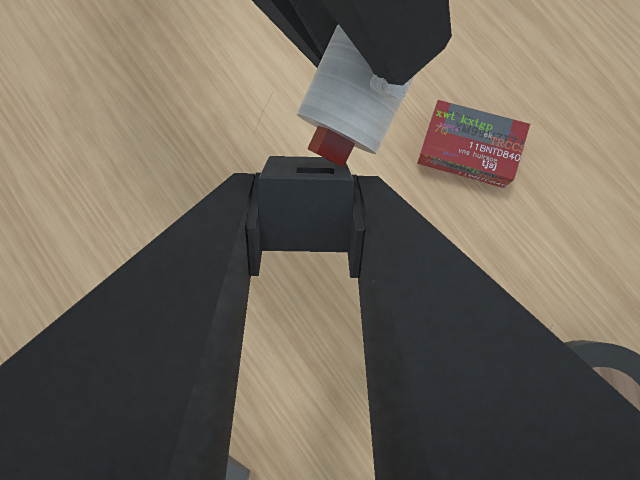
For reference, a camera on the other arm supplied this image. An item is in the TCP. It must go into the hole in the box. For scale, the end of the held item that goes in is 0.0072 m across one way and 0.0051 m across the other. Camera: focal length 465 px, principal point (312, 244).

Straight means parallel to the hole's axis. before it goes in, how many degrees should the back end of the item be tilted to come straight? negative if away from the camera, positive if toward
+11°
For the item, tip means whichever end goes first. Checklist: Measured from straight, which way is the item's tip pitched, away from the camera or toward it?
The tip is pitched 11° toward the camera.
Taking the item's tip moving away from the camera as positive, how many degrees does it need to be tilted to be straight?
11°
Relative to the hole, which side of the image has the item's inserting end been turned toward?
Left
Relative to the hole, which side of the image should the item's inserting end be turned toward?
Right
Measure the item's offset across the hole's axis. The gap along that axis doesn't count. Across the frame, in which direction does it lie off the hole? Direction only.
right
